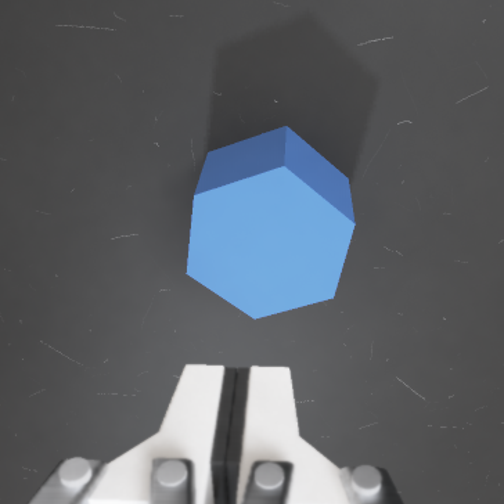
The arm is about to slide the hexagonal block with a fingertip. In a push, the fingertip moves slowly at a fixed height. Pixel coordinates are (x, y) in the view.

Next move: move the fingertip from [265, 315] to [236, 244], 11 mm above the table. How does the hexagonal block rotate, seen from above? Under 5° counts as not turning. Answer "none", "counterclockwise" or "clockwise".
clockwise
